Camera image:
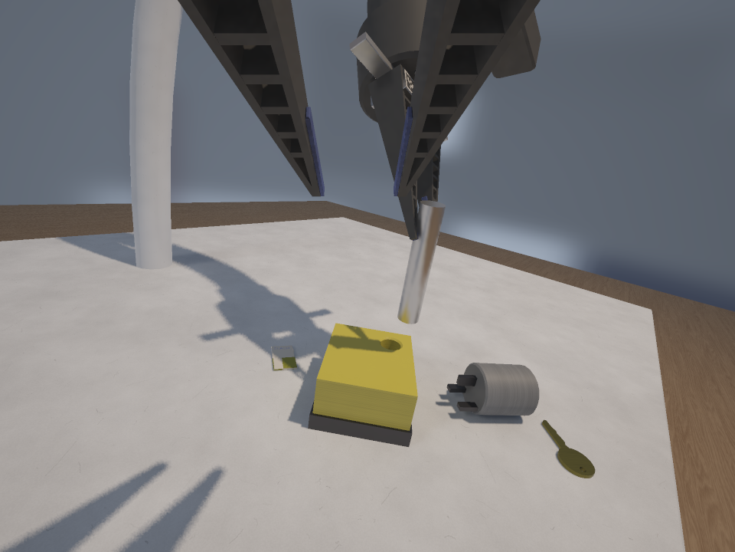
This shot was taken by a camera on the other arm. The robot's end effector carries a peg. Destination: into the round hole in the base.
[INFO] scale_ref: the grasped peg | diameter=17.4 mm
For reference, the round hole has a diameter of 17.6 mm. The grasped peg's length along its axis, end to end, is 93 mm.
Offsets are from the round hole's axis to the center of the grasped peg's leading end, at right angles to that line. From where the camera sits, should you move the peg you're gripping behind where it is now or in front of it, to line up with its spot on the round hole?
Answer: Behind

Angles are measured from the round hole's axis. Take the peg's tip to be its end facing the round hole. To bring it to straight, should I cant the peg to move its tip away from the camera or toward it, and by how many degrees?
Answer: Tip toward the camera, 6.7°

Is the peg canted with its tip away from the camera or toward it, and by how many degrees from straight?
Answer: Tip away from the camera, 6.7°

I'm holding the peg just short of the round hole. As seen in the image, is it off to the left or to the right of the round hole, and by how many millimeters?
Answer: To the right, 9.4 mm
